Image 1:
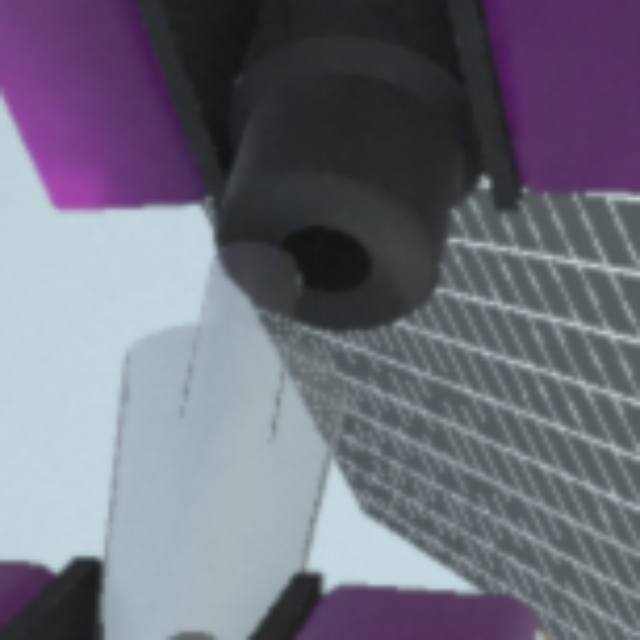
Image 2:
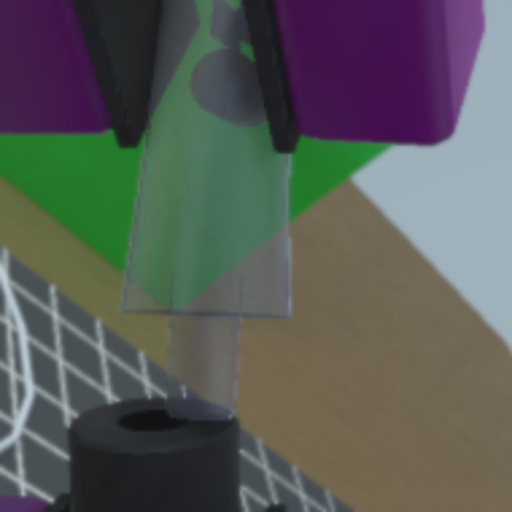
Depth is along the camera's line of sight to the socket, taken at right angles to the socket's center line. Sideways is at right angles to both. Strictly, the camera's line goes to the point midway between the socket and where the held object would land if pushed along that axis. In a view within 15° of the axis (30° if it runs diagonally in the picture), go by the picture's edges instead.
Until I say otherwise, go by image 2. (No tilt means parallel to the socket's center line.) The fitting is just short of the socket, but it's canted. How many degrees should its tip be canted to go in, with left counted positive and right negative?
-3°
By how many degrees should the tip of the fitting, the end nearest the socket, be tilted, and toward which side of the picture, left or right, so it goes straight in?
3° to the right
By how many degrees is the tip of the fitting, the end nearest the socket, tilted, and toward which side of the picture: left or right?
3° to the left
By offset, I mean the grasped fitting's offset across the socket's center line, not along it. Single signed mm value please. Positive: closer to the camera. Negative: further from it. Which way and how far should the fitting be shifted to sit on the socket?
-2
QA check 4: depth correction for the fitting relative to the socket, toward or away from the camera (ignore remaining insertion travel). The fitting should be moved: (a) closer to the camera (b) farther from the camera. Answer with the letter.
b
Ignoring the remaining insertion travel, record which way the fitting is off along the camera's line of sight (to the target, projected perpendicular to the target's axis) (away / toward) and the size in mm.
Toward, 2 mm
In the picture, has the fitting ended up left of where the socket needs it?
No
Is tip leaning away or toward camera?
toward
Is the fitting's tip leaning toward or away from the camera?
It's leaning toward the camera.
